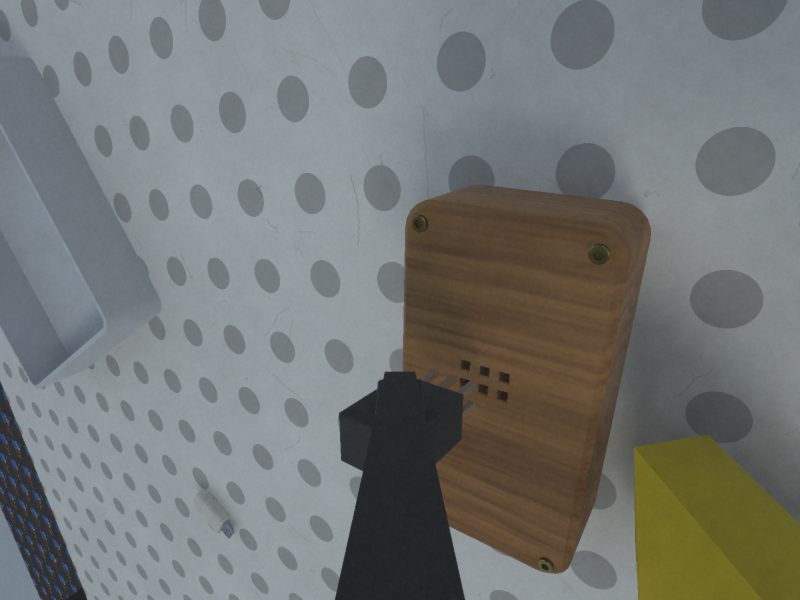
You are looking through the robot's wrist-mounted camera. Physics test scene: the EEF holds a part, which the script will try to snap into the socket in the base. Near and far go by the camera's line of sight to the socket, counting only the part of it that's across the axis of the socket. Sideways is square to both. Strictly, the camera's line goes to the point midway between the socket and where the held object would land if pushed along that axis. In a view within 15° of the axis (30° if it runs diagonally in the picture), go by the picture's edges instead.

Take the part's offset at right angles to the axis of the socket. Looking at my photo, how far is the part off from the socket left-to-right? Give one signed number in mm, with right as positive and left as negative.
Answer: -3.7 mm
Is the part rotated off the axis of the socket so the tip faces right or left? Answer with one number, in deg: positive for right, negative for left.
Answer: 4.1
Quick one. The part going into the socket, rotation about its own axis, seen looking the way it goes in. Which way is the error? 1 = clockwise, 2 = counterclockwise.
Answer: 2
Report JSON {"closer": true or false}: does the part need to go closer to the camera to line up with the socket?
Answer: {"closer": true}
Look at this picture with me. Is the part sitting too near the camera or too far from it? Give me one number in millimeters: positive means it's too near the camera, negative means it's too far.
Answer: -2.5 mm
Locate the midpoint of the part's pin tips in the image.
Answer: (453, 388)
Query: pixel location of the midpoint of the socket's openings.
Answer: (483, 380)
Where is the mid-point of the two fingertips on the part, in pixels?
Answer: (399, 427)
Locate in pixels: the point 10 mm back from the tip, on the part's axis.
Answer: (430, 405)
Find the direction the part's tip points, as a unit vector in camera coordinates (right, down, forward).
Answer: [0.59, -0.26, 0.76]
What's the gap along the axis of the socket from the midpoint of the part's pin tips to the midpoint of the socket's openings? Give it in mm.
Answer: 6.9 mm
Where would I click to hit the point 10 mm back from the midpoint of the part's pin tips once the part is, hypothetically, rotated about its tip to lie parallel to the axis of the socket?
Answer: (432, 408)
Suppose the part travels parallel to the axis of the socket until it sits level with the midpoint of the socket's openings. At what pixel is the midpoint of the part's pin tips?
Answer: (466, 375)
